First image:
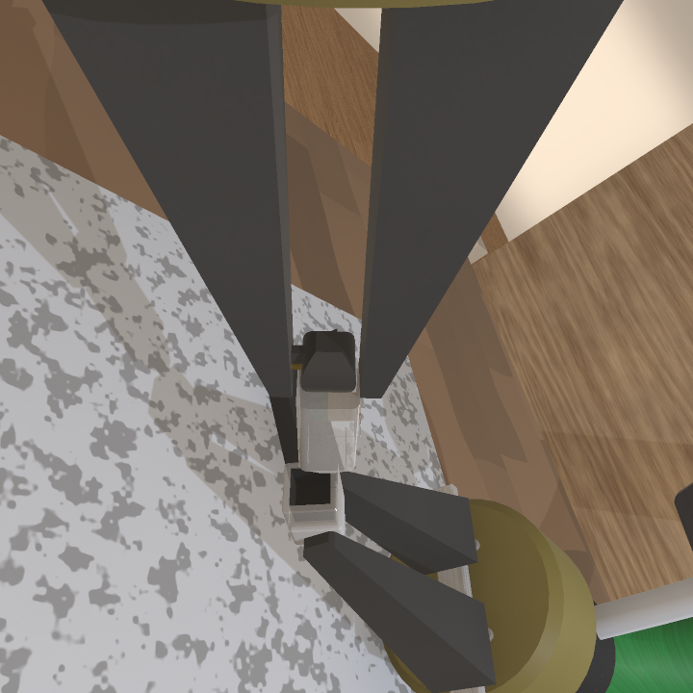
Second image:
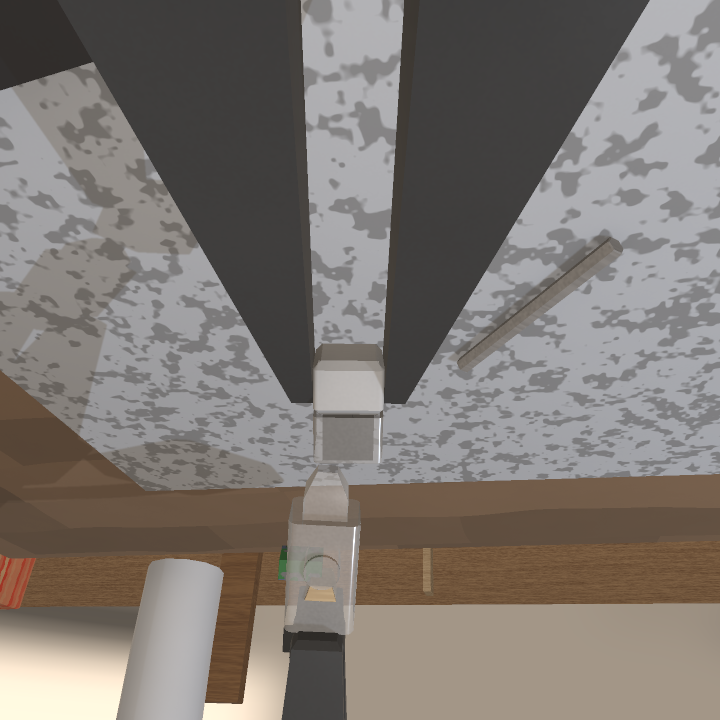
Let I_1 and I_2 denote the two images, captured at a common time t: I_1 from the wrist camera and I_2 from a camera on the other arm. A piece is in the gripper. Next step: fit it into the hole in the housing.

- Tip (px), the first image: x=326, y=465
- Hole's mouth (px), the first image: x=310, y=485
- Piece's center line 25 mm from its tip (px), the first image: x=327, y=412
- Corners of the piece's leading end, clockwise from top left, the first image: x=318, y=458, x=334, y=458, x=334, y=472, x=318, y=472
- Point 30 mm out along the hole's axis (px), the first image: x=294, y=428
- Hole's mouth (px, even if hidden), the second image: x=347, y=449
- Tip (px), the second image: x=327, y=468
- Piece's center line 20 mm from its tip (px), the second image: x=323, y=548
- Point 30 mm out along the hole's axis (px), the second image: x=346, y=557
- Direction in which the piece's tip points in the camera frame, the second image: [0.06, -0.98, -0.21]
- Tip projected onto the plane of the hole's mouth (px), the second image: x=327, y=458
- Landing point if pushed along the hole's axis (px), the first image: x=327, y=470

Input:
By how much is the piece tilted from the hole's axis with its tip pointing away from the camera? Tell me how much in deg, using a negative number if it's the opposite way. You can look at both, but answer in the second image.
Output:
7

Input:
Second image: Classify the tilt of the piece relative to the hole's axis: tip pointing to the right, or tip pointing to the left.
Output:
Right

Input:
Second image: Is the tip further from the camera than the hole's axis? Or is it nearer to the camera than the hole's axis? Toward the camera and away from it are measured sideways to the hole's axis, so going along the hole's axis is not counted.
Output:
Nearer

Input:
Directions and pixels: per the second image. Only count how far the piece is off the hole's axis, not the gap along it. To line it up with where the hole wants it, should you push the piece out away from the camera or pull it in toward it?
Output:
Push out

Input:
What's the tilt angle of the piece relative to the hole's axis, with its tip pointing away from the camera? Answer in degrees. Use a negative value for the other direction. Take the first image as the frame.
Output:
-1

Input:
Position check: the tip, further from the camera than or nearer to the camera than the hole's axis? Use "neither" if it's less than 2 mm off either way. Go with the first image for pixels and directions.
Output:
Further

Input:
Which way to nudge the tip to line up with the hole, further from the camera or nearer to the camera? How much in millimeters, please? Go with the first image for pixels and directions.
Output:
3.2 mm nearer
